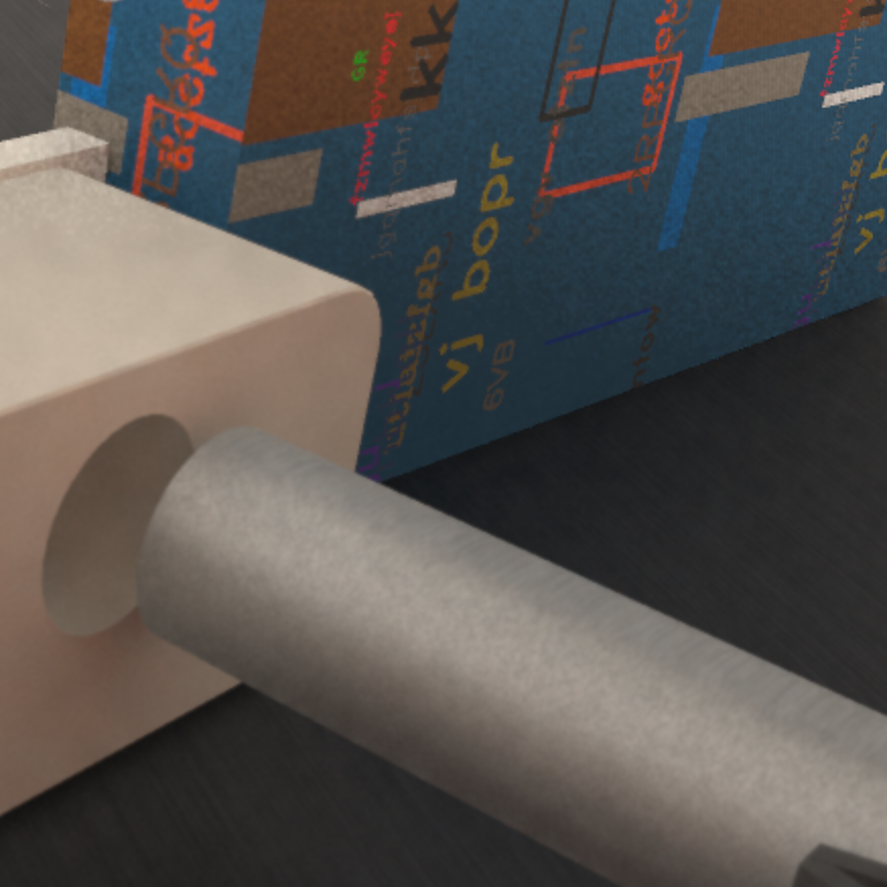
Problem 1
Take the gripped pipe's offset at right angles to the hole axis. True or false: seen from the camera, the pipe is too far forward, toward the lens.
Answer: False
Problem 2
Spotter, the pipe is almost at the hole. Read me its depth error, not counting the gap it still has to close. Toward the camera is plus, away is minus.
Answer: -7.4 mm
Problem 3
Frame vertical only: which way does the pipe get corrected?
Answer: Toward the bottom
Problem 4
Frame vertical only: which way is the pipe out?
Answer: Toward the top
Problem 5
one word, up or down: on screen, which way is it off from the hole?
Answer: up
